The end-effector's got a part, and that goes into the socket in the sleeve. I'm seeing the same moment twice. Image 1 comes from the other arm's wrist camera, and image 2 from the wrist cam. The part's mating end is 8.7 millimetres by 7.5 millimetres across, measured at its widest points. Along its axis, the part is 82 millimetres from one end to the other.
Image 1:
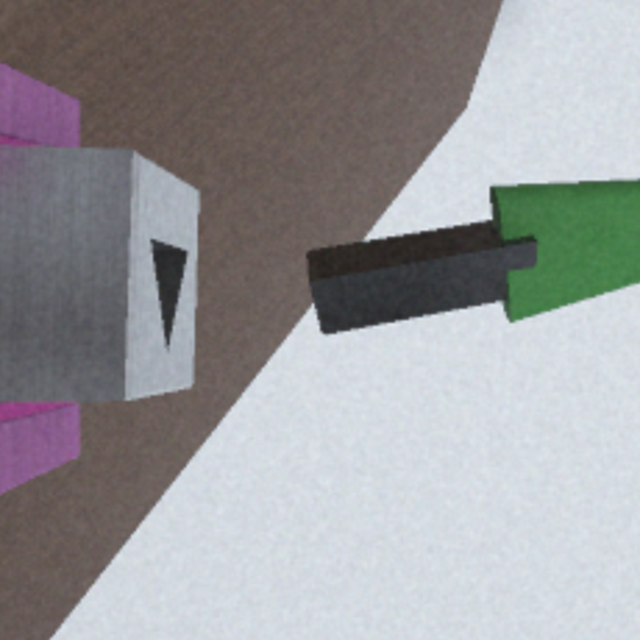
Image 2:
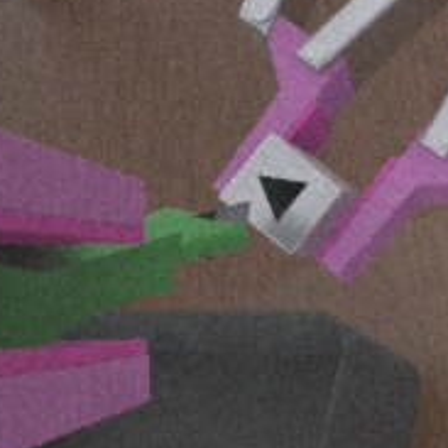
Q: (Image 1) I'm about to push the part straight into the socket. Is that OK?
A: Not yet. Swing the part's rear end 11° down in the image and 6° toward the camera, pivoting on its leading end. Twist it 25° clockwise, as seen from its rear end. Shift the part 1 mm up in the image and 8 mm toward the camera. Then push it straight in.
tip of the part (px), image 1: (312, 289)
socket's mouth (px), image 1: (169, 281)
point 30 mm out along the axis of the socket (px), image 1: (522, 284)
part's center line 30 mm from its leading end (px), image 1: (606, 236)
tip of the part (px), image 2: (234, 218)
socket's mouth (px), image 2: (281, 193)
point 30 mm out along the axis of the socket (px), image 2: (219, 169)
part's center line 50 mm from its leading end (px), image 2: (121, 255)
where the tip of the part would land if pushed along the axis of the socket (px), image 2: (254, 224)
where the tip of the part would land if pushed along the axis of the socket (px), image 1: (196, 288)
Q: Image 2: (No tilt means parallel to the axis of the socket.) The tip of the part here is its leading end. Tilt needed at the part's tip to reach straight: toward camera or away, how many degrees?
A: Toward, 9°
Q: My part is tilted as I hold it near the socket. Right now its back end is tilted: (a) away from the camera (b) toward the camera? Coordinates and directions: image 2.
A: b
